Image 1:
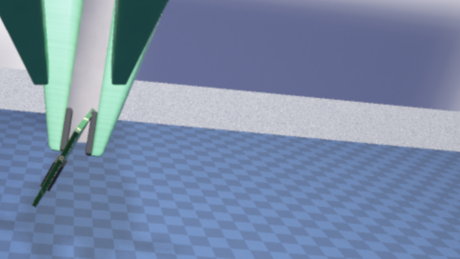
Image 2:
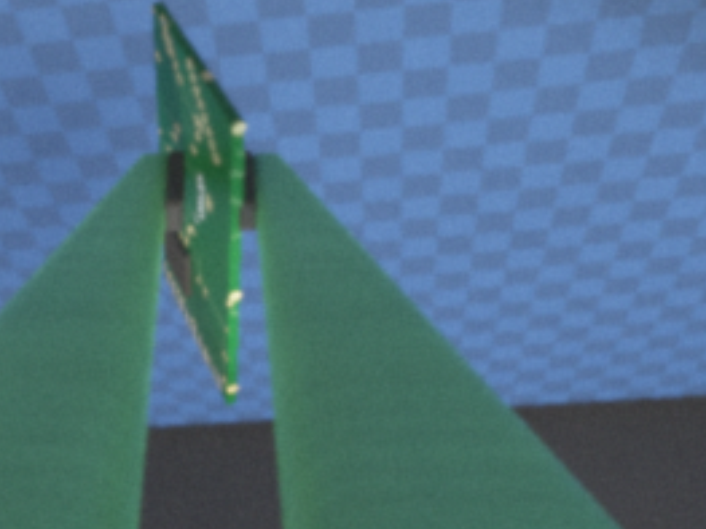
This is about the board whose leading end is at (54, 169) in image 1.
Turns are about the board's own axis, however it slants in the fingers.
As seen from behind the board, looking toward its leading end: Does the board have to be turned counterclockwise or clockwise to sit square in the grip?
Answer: clockwise

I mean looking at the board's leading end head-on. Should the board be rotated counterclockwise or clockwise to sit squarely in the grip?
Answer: counterclockwise

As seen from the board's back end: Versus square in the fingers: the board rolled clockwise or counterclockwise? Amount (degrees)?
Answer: counterclockwise, 22.9°

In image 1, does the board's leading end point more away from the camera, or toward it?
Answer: toward

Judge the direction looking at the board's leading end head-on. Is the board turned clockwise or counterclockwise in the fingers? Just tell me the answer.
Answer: clockwise
